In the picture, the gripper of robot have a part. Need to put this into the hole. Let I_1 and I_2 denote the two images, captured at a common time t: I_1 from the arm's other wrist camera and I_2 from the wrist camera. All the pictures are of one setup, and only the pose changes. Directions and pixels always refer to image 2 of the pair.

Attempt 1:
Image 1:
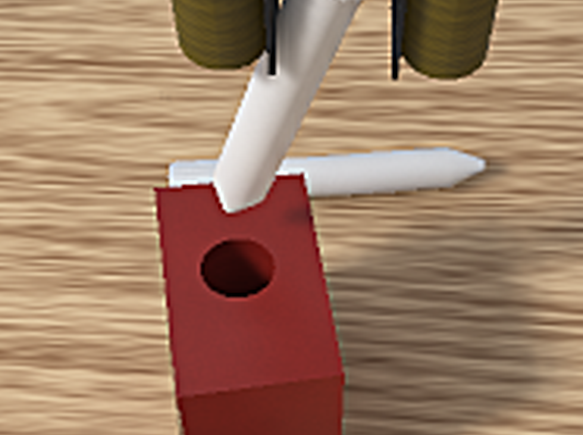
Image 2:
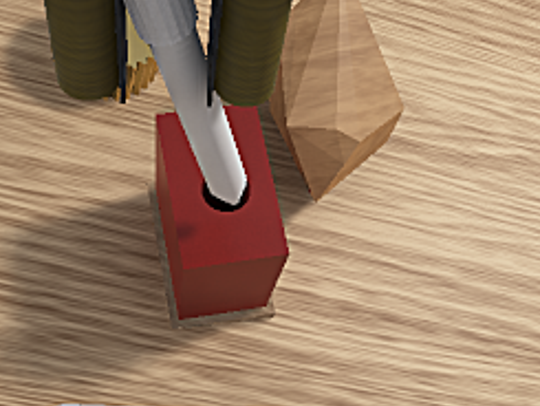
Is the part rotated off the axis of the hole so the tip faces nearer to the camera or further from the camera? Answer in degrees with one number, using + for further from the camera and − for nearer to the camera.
-4
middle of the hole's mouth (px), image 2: (225, 189)
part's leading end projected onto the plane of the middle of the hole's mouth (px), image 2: (231, 214)
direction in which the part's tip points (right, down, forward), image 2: [0.21, 0.42, 0.88]

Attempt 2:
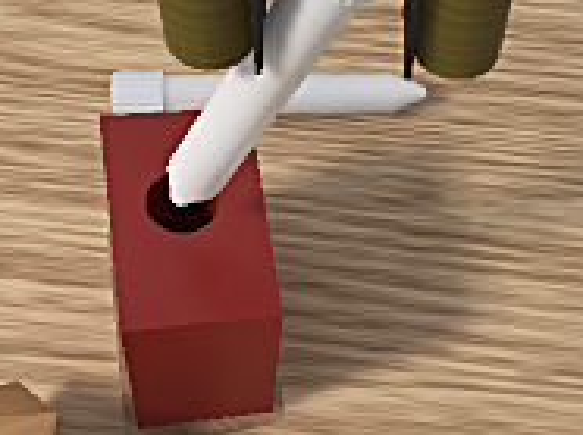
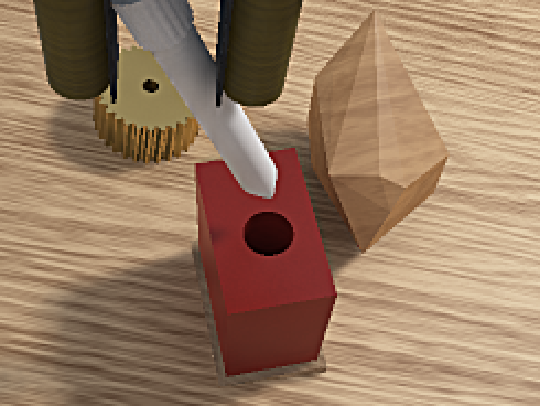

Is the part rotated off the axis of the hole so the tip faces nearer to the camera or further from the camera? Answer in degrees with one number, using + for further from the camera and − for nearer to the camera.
3
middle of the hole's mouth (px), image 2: (268, 233)
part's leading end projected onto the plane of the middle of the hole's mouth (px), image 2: (267, 214)
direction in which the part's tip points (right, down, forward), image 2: [0.36, 0.39, 0.85]

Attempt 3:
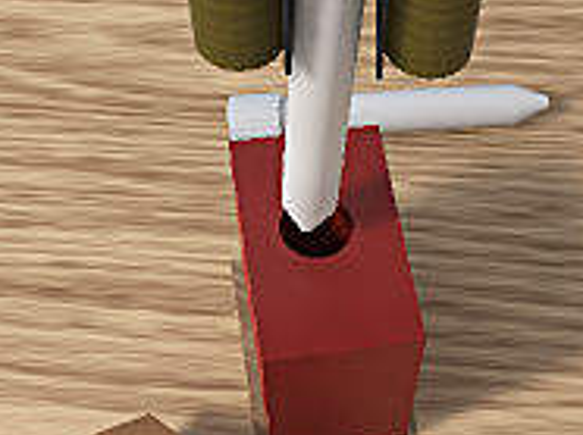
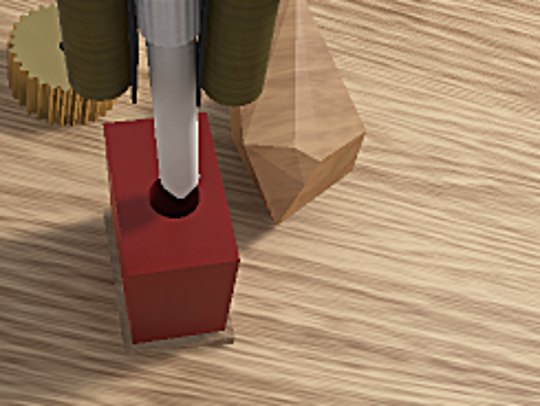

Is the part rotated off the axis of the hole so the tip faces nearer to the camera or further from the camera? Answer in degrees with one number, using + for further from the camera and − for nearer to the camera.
2
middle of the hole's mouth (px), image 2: (174, 196)
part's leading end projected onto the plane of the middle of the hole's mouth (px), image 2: (180, 195)
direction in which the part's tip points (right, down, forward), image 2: [-0.02, 0.39, 0.92]
